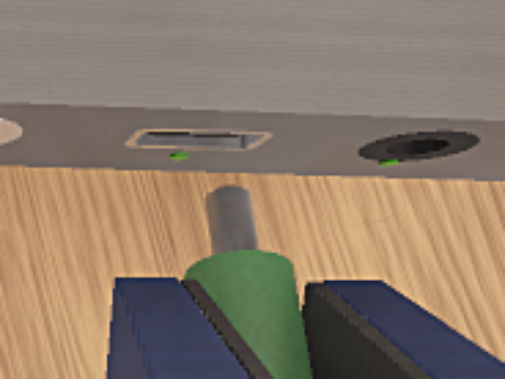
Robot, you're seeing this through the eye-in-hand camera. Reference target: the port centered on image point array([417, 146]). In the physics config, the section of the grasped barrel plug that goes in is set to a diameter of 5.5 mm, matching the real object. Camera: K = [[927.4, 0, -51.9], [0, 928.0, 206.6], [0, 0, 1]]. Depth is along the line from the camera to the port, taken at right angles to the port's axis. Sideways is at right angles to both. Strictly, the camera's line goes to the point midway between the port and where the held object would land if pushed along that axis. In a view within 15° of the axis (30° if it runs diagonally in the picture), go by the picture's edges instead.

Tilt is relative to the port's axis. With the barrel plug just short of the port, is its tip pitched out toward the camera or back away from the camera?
Back away from the camera
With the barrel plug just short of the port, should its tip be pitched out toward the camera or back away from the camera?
Out toward the camera
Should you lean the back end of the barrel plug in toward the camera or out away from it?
away
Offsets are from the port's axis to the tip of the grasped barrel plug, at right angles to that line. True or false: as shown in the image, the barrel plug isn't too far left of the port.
False
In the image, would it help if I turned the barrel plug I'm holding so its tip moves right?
Yes
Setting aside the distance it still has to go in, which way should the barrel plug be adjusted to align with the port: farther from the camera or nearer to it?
Nearer
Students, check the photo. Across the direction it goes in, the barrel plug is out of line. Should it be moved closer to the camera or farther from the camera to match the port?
Closer
